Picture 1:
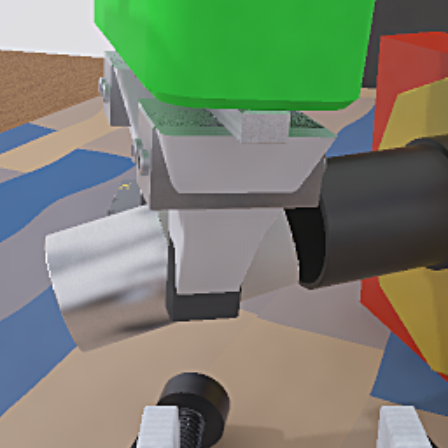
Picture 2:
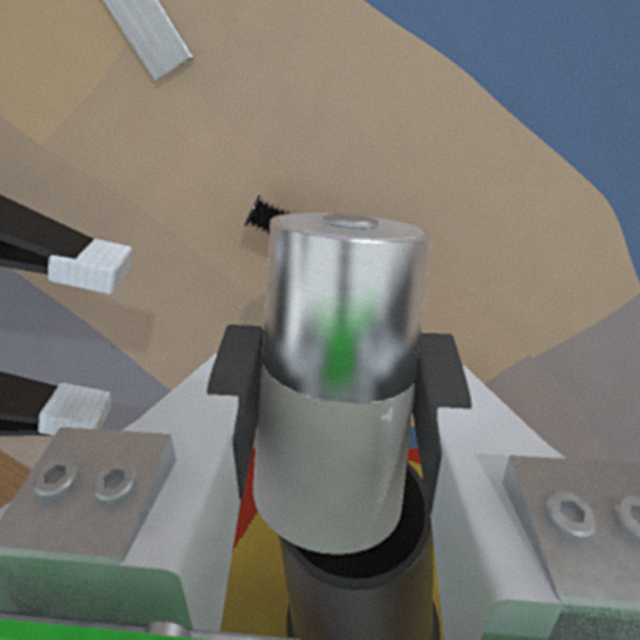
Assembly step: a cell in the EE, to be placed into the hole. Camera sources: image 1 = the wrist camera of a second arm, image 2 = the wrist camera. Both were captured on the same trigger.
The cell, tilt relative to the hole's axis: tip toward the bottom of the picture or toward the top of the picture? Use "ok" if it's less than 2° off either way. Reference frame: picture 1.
Up
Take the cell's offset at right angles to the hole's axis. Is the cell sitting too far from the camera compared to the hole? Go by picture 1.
No
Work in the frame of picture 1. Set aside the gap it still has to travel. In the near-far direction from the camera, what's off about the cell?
It's too near the camera.
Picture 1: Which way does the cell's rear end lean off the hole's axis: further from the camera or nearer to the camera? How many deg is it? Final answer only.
Further, 13.1°
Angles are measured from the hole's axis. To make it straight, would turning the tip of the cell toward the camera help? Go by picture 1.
No
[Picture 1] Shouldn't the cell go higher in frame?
No
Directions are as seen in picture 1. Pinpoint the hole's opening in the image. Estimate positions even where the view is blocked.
(298, 226)
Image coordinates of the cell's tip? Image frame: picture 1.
(279, 225)
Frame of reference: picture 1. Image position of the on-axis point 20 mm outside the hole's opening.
(234, 238)
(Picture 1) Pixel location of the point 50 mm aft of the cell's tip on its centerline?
(105, 281)
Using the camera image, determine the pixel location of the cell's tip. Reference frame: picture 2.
(326, 490)
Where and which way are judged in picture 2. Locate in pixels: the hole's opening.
(353, 501)
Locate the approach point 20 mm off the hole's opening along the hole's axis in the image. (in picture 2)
(348, 437)
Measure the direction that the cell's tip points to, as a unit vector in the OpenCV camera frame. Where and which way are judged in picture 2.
[-0.07, 0.99, 0.13]
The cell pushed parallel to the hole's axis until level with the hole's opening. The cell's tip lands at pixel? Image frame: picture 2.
(329, 517)
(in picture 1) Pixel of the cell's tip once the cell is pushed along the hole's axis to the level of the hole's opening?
(307, 221)
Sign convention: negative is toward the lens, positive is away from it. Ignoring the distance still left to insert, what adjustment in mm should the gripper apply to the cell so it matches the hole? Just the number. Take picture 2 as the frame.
3
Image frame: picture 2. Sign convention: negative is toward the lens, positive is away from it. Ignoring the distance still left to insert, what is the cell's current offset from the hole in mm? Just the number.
-3
